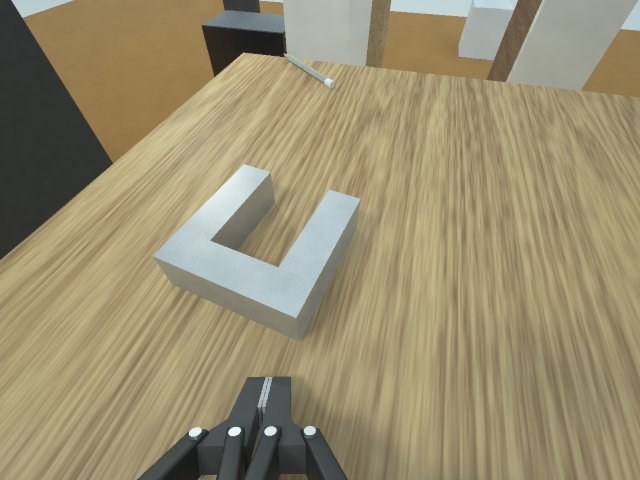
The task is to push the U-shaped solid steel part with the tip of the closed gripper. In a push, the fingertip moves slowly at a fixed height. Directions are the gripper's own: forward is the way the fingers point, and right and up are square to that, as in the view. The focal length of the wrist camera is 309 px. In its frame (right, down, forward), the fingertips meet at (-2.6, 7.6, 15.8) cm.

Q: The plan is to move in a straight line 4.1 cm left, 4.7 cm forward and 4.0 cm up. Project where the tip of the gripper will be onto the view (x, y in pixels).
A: (214, 284)

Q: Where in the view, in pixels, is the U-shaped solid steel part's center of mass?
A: (262, 248)

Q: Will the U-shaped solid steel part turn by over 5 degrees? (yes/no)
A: yes
